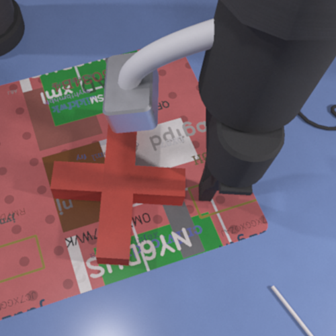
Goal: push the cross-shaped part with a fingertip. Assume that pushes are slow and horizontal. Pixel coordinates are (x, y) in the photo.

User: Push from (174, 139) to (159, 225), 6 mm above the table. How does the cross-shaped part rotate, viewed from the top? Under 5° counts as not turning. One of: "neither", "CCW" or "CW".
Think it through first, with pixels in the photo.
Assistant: In the photo, it goes mostly down.
The center of mass is at (118, 183).
The push's line passes right of the center of mass.
Pushing down, right of the center of mass, turns it clockwise.
Answer: CW
